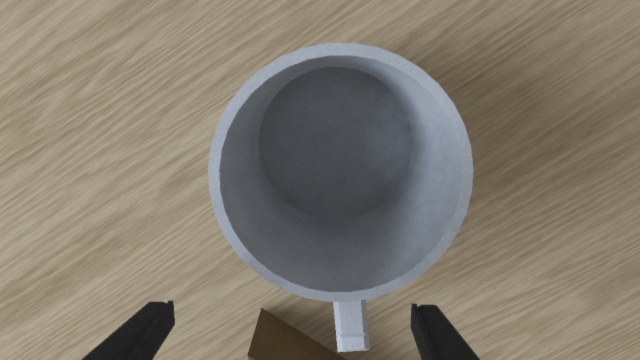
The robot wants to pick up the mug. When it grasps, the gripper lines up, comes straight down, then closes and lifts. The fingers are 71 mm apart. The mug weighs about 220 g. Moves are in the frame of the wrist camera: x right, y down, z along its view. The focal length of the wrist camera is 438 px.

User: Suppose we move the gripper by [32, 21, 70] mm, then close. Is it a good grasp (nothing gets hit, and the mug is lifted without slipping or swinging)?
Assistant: No

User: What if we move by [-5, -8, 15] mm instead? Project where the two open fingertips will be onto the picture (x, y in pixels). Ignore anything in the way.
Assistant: [173, 274] and [385, 276]
